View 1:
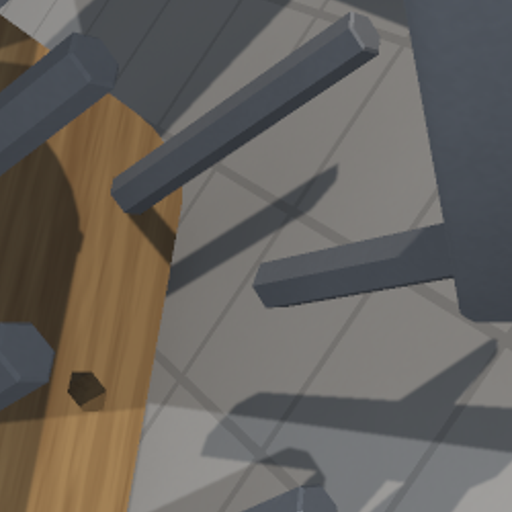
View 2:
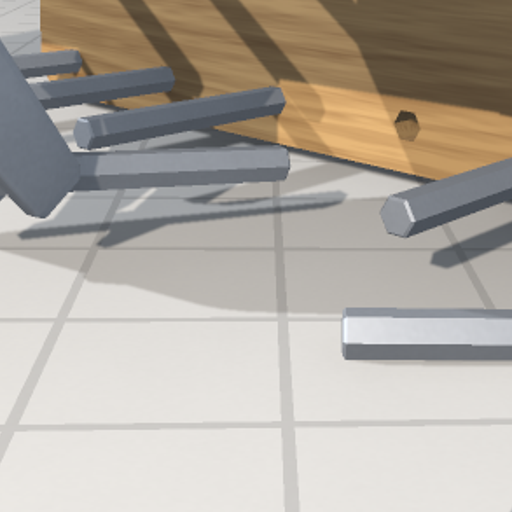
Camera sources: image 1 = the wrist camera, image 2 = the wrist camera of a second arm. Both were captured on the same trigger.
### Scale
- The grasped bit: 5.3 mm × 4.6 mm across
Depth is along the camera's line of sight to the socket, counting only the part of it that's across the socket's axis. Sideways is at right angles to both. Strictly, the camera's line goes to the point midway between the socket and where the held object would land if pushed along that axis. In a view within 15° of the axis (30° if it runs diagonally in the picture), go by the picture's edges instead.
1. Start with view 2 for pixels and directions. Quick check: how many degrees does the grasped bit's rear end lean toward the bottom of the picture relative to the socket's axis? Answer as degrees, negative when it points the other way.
-10

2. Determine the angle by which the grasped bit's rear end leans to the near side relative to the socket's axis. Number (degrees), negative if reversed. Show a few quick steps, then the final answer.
If it were straight, the grasped bit would be seen about 45° from end-on
It's seen about 64° from end-on
Its rear end leans 64 - 45 = 19° to the far side, so its tip points to the near side
So: -19

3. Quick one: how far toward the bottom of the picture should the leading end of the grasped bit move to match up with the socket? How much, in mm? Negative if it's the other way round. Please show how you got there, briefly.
Tip at [283, 162], socket at [407, 126]
Gap along the axis ≈ 30.3 mm
Pushed straight in, it lands at [411, 131]
Its miss has a component of 6.5 px toward the bottom of the picture
Scale that way ≈ 6.17 px/mm
Offset = 6.5 / 6.17 = 1.1 mm
So: -1.1

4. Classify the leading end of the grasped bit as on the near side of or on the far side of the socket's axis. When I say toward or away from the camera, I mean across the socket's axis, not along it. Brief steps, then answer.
View 2: tip at [283, 162], socket at [407, 126]
View 1: tip at [272, 285], socket at [87, 391]
Let g be the gap along the axis, d the offset away from view 2's camera, and s the offset downward in view 2
s ≈ 1.1 mm
In view 2 it looks 18.1 mm out along the axis: 0.62 g + 0.79 d = 18.1
In view 1 it looks 21.5 mm out along the axis: 0.68 g - 0.39 d + 0.62 s = 21.5
Solving: g = 30.2 mm, d = -0.8 mm
So: near side
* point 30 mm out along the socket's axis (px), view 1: [263, 290]
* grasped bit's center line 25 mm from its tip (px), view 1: [426, 255]
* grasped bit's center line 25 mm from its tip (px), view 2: [109, 170]
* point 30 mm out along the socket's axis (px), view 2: [280, 156]
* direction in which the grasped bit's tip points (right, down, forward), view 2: [0.87, 0.02, 0.50]
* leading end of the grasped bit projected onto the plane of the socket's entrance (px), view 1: [94, 387]
